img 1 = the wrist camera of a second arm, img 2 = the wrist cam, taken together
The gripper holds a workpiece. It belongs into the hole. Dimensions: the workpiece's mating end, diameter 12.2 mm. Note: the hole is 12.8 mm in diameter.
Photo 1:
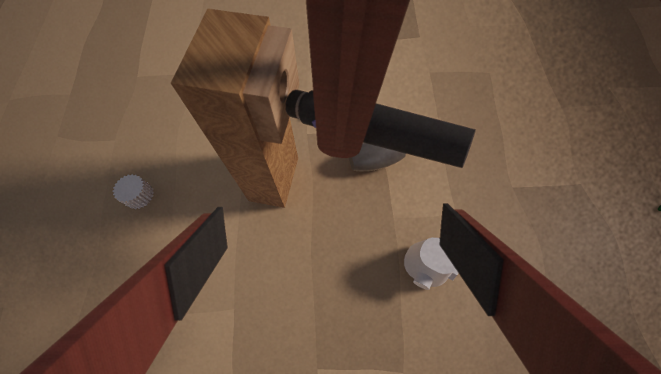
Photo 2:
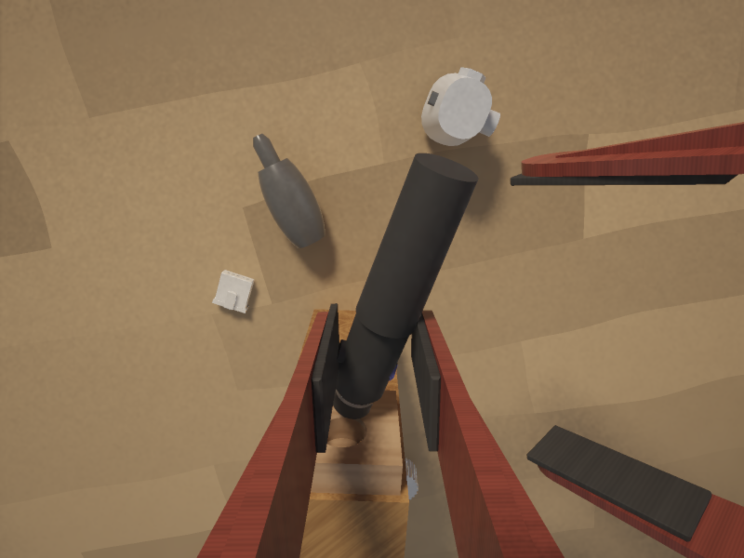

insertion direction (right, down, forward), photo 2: [-0.04, 0.94, 0.34]
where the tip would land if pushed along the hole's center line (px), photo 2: (350, 412)
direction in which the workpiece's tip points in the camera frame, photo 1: [-0.87, -0.31, 0.37]
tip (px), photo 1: (293, 103)
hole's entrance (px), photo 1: (284, 86)
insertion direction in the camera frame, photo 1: [-0.98, -0.18, 0.09]
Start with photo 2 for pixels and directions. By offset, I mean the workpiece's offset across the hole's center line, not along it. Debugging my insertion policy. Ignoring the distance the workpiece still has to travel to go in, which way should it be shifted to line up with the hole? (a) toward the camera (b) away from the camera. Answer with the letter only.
a
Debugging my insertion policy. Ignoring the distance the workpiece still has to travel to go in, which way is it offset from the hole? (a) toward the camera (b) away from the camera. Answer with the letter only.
b
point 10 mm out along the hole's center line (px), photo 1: (307, 89)
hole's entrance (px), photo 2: (342, 429)
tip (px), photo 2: (350, 403)
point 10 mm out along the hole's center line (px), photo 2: (343, 400)
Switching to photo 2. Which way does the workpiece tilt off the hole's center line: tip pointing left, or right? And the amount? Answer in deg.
left, 14 degrees
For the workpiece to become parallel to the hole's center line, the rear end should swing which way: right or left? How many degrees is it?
left, 14 degrees
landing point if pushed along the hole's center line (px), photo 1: (285, 102)
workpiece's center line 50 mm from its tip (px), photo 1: (400, 131)
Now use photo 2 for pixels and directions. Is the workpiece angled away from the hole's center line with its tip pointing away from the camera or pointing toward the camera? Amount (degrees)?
away, 13 degrees
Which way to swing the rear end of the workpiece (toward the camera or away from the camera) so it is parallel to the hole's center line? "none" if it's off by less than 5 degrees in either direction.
away
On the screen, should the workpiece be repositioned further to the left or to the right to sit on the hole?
It should be repositioned further to the left.
